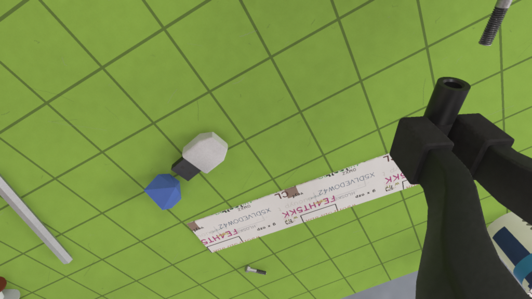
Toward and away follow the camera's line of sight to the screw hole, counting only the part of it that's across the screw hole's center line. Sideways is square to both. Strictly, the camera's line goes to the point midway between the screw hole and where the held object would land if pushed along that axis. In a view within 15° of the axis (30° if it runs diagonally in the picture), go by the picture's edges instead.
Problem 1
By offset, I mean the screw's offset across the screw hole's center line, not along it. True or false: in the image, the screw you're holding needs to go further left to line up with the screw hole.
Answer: True
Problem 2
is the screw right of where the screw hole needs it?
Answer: yes
